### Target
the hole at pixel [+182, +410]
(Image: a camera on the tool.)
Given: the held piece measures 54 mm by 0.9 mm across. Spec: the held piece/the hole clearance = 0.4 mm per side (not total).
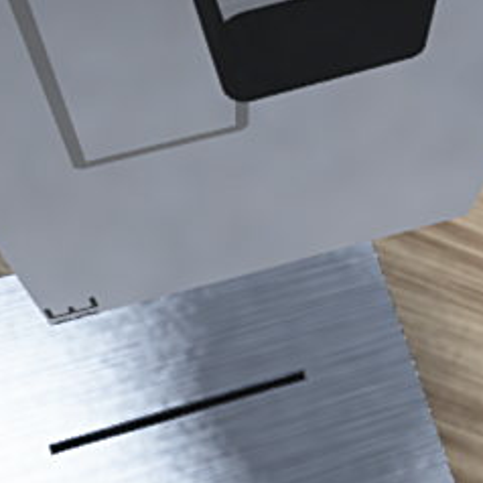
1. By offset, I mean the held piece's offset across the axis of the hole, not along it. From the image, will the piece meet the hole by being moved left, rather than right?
Yes
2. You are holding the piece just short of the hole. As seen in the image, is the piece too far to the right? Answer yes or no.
Yes
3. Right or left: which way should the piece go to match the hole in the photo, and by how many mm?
Left, 5.2 mm
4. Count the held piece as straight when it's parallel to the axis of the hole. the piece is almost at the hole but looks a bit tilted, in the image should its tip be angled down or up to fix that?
its tip should be angled up.
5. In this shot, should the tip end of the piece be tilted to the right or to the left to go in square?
It should be tilted to the left.
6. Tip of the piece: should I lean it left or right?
Left.
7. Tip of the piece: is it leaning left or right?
Right.
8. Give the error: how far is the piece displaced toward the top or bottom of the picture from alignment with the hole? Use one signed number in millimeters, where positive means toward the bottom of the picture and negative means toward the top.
-9.7 mm
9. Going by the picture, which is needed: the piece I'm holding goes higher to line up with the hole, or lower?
lower
